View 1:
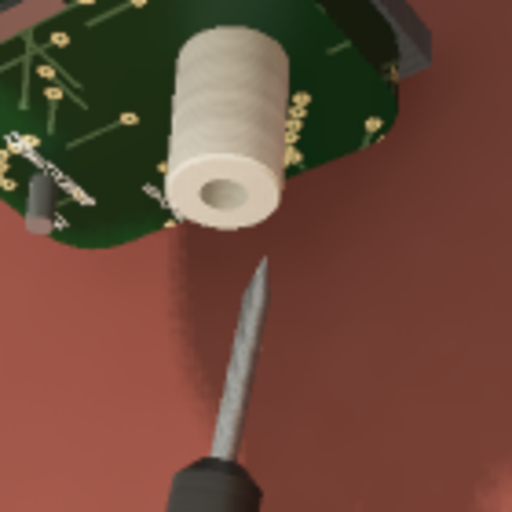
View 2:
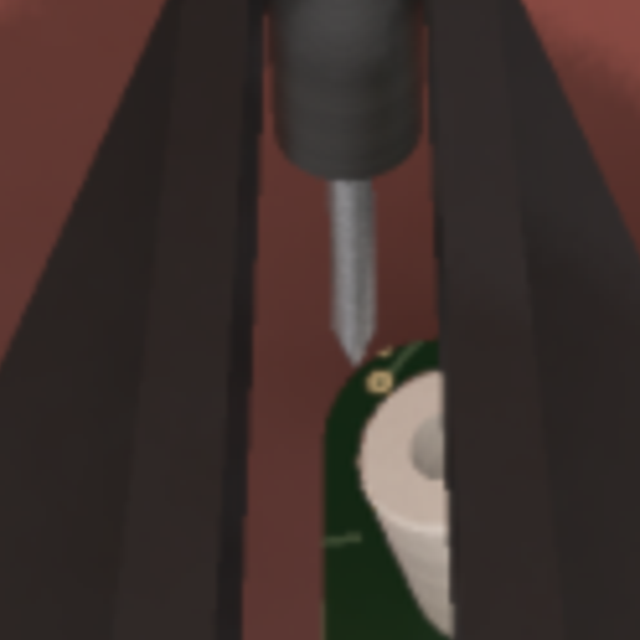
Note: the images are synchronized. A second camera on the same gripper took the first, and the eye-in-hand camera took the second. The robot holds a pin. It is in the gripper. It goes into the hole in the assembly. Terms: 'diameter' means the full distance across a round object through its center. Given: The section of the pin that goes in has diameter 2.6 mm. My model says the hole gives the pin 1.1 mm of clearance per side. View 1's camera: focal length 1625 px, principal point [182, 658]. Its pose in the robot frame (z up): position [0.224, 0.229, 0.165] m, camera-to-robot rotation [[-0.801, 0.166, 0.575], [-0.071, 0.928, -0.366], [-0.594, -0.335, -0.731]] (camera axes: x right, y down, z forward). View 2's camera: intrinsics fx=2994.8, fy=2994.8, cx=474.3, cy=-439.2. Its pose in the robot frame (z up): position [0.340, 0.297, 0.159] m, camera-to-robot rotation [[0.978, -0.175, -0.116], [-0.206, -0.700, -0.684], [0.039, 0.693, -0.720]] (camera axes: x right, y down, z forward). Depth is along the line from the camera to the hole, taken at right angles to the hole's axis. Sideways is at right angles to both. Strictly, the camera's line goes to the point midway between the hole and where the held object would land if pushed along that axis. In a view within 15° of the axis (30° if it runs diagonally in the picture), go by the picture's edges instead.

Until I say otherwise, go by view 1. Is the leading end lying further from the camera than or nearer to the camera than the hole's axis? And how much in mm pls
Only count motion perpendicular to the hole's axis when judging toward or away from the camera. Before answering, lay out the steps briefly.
View 1: leading end at [265, 259], hole at [224, 194]
View 2: leading end at [355, 362], hole at [446, 445]
Let g be the gap along the axis, d the offset away from view 1's camera, and s the offset to the right in view 1
s ≈ 4.5 mm
In view 1 it looks 5.7 mm out along the axis: 0.79 g + 0.61 d - 0.01 s = 5.7
In view 2 it looks -3.2 mm across the axis (right is positive): 0.83 d - 0.56 s = -3.2
Solving: g = 7.9 mm, d = -0.8 mm
=> nearer, 0.8 mm

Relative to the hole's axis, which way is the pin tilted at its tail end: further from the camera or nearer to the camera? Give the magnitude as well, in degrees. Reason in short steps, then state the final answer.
If it were straight, the pin would be seen about 55° from end-on
It's seen about 66° from end-on
Its tail end leans 66 - 55 = 11° further from the camera, so its leading end points nearer to the camera
=> further, 11°

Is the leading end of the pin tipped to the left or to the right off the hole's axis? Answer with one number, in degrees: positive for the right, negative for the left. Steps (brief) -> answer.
Leading end at [265, 259]
20 mm back along its center line: [224, 451]
If it were straight, that would be at [253, 439]
The difference has a component of 27.9 px to the left
At about 10.61 px/mm, that's 27.9 / 10.61 = 2.6 mm
Its tail end leans asin(2.6 / 20) = 7° that way, so its leading end points to the right
=> 7

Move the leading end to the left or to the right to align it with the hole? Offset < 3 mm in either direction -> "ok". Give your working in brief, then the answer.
Leading end at [265, 259], hole at [224, 194]
Gap along the axis ≈ 7.9 mm
Pushed straight in, it lands at [269, 192]
Its miss has a component of 45.2 px to the right
Scale that way ≈ 10.04 px/mm
Offset = 45.2 / 10.04 = 4.5 mm
=> left
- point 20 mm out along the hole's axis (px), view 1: [210, 367]
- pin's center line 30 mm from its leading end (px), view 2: [346, 46]
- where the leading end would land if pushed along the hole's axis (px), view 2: [383, 425]
